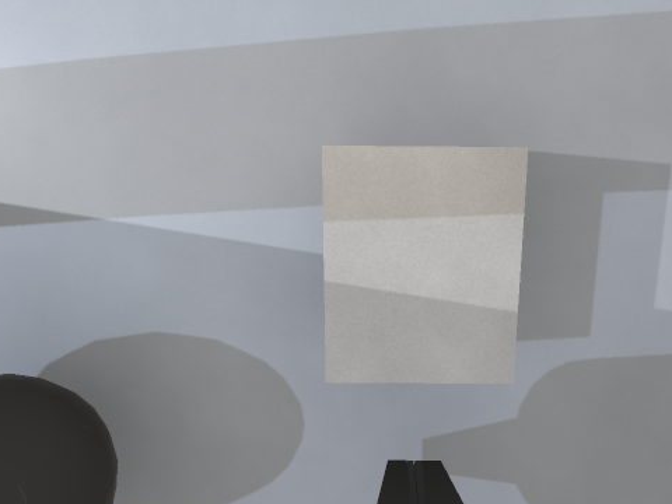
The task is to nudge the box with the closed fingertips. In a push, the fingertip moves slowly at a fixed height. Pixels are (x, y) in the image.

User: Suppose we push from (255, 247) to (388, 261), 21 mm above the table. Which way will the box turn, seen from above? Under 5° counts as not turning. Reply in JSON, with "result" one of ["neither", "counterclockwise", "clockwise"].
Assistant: {"result": "neither"}
